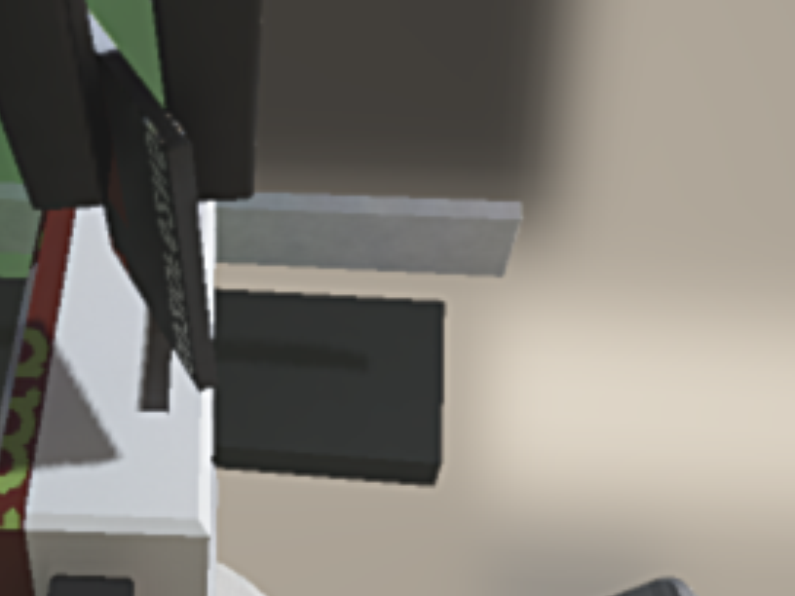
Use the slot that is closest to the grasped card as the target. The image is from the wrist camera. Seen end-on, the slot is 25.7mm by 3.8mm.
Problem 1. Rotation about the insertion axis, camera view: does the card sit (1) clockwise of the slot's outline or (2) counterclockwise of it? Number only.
2

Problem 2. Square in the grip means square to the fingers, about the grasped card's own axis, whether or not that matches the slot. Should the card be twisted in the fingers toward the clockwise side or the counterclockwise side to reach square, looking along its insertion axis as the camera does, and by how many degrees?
the clockwise side, 26 degrees

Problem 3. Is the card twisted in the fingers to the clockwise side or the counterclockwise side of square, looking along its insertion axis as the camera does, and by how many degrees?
the counterclockwise side, 26 degrees

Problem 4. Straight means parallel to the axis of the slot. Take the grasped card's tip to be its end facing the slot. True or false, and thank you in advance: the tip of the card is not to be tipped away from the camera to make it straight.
True

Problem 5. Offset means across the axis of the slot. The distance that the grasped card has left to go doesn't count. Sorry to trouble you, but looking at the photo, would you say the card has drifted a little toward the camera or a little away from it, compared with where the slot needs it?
toward

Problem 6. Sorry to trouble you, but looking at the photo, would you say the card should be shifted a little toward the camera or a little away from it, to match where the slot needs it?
away

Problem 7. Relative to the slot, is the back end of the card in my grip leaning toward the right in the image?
No

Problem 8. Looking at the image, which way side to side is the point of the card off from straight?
Right
